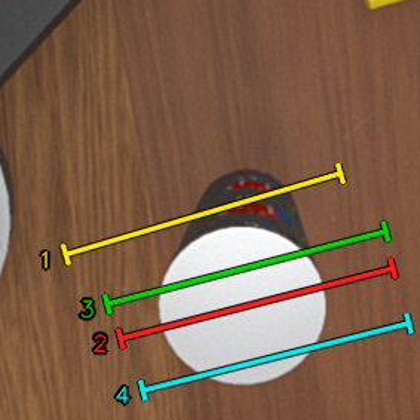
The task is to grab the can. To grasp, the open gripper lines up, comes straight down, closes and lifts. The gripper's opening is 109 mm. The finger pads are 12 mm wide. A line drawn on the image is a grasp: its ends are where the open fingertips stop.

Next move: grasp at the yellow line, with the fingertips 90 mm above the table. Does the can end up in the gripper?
No
